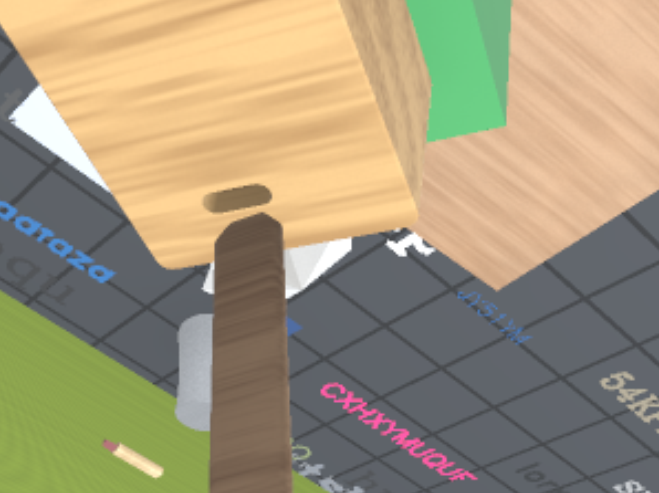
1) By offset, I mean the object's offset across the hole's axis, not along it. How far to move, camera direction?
5.2 mm away from the camera.
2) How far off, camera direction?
5.2 mm too close to the camera.
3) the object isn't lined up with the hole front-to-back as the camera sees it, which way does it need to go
back, away from the camera
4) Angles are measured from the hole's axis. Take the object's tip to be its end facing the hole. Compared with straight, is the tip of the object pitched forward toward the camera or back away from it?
The tip is pitched back away from the camera.
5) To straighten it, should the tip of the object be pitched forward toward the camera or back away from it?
The tip should be pitched forward toward the camera.
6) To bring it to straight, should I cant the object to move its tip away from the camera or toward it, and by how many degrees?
Tip toward the camera, 8°
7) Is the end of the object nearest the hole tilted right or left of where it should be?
left
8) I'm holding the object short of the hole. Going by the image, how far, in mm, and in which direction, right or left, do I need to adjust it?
3.0 mm, left
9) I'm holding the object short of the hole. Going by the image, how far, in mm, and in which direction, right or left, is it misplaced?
3.0 mm, right
